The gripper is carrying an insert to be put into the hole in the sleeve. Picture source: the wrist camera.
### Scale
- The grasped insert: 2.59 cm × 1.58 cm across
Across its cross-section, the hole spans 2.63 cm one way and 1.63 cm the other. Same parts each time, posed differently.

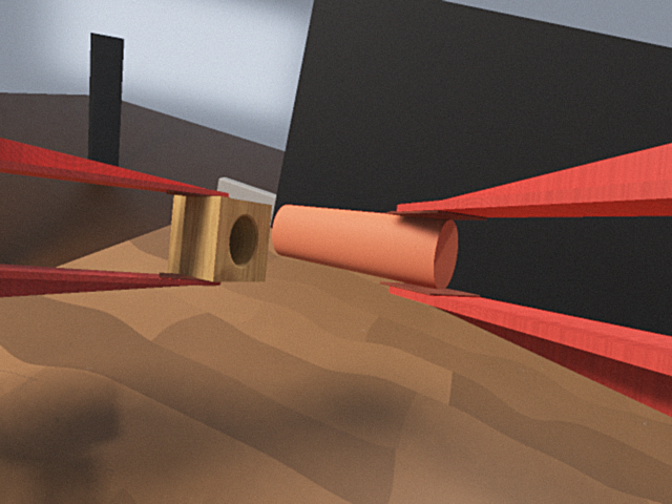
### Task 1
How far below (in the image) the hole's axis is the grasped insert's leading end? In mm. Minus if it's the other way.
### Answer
-7.5

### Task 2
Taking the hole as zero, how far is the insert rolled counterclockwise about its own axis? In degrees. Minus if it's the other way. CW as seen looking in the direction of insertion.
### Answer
0.0

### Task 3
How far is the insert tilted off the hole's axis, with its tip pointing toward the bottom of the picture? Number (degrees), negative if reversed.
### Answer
-2.8

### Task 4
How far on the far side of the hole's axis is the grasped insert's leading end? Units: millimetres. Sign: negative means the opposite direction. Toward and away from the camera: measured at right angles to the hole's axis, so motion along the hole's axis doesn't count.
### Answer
12.1
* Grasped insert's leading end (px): (284, 230)
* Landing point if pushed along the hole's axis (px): (264, 229)

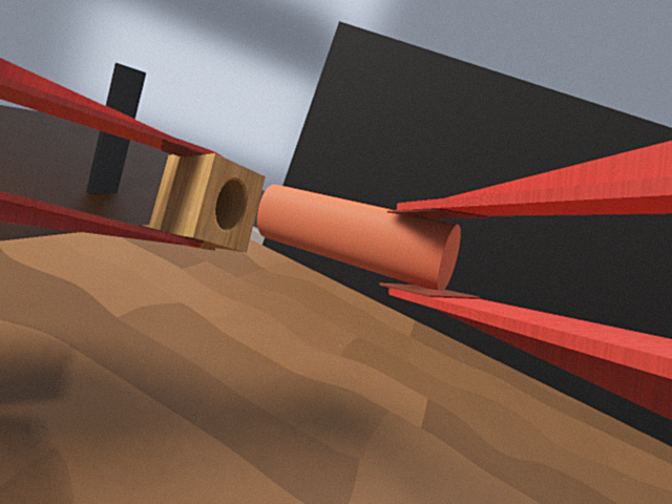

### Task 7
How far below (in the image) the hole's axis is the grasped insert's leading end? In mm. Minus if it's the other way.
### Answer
2.5

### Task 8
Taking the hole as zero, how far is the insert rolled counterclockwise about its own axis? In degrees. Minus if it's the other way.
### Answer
10.5

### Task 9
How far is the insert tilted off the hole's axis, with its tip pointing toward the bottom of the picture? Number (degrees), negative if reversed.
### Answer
-9.6

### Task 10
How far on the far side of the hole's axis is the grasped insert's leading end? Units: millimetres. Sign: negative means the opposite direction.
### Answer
8.1

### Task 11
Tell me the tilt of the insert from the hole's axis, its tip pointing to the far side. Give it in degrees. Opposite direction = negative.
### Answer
-8.2
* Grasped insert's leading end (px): (269, 211)
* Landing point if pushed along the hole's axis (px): (244, 210)

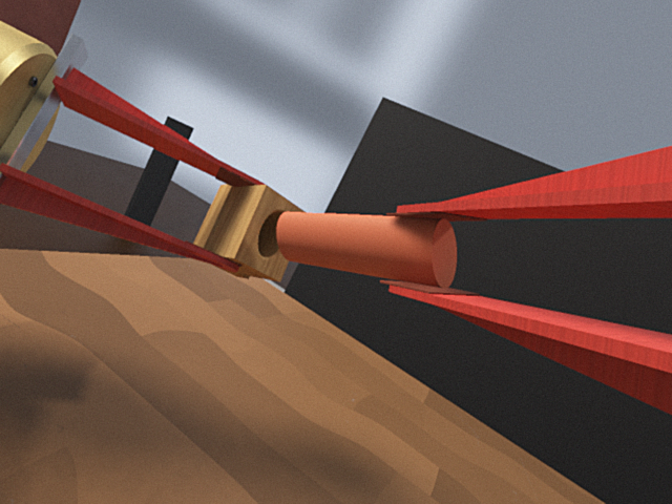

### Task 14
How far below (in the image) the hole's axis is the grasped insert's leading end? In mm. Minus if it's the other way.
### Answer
0.7

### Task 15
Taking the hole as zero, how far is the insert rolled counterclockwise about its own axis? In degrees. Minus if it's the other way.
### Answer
39.6

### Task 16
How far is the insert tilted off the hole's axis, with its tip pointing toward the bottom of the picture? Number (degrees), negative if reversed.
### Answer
-1.7

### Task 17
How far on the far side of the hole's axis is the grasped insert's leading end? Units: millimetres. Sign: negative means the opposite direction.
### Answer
2.1

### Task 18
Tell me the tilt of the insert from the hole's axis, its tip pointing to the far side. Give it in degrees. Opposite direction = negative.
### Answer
0.2
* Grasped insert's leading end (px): (289, 236)
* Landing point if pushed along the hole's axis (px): (276, 236)

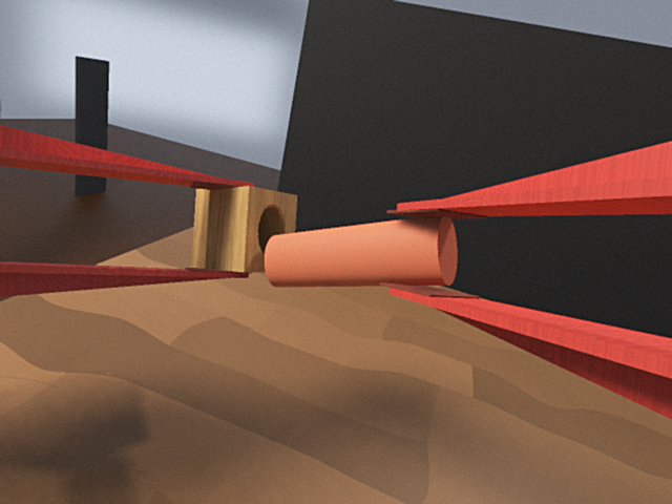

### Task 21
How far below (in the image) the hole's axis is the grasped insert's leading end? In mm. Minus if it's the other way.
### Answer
14.8

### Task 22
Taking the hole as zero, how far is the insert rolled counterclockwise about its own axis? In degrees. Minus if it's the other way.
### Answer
0.0

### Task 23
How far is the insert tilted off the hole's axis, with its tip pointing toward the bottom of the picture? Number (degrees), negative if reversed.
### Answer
5.2

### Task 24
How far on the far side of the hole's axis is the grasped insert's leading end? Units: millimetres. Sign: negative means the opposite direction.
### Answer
-0.9

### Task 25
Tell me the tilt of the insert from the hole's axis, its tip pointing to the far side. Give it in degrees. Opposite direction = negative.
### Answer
-2.3
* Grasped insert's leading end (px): (276, 261)
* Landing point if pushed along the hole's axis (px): (269, 260)

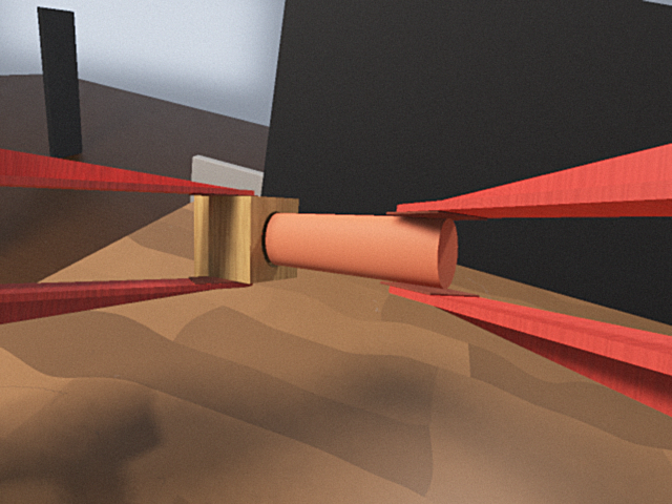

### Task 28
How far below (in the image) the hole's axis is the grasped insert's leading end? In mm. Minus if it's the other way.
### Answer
-0.1

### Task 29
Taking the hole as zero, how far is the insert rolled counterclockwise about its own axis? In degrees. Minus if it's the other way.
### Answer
0.0

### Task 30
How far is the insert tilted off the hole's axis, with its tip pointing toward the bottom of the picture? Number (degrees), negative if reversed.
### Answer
0.1

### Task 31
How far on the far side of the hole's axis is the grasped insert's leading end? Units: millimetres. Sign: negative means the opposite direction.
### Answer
0.1

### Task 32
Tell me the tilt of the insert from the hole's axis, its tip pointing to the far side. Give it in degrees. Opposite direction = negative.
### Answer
0.3
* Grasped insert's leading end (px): (278, 239)
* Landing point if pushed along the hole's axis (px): (275, 239)

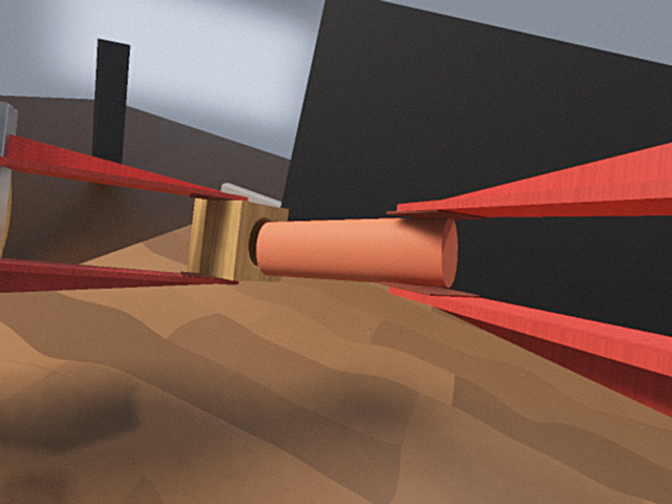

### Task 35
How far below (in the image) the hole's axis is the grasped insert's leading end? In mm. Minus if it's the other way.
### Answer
2.6

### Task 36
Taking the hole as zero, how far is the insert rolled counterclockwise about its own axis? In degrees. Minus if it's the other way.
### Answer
1.4

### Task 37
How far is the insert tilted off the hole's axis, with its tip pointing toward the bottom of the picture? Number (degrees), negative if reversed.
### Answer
4.4

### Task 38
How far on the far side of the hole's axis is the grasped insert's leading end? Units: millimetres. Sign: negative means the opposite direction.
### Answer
-12.2

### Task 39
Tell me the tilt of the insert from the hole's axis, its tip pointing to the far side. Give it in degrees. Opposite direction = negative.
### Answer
-7.8
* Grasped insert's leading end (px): (268, 248)
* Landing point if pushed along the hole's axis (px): (242, 245)

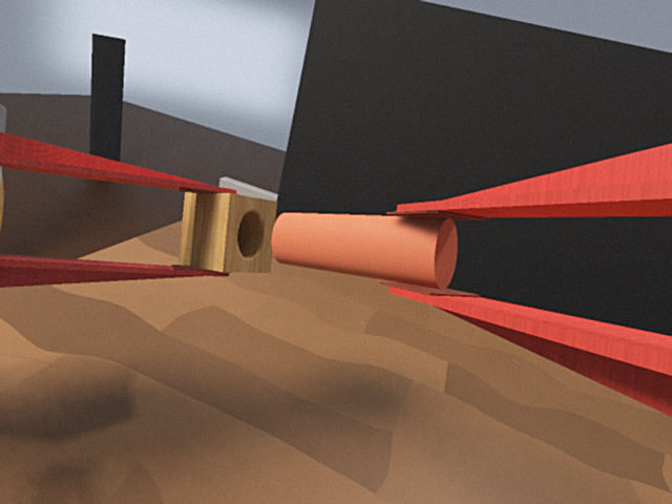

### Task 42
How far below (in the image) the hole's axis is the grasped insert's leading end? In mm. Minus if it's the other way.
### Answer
0.0

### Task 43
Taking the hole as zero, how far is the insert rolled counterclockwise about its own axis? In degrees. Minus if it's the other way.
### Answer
0.0

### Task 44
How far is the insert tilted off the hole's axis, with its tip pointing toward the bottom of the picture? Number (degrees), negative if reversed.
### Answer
0.0

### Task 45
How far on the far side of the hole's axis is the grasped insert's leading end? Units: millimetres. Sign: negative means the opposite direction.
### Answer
0.0

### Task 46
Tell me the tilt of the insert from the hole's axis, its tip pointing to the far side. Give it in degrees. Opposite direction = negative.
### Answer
0.0
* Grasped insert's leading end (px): (284, 238)
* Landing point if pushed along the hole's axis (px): (251, 235)

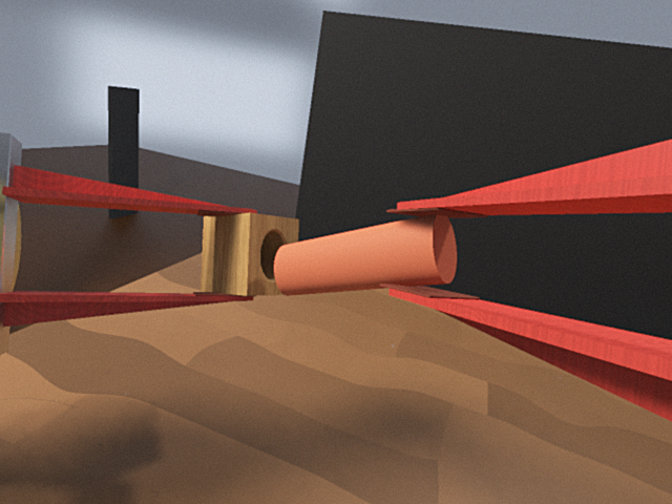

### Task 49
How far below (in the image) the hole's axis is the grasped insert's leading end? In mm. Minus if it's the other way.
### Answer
7.6

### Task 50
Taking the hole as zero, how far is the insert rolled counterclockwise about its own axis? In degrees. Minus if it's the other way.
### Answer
0.0

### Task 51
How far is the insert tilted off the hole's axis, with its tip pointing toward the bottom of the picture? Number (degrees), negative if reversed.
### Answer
6.2

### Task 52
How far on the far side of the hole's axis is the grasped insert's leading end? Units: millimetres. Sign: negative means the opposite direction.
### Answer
0.3

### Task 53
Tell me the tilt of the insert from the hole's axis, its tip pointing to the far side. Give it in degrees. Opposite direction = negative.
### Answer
-0.8
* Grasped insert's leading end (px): (286, 270)
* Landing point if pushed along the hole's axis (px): (274, 269)
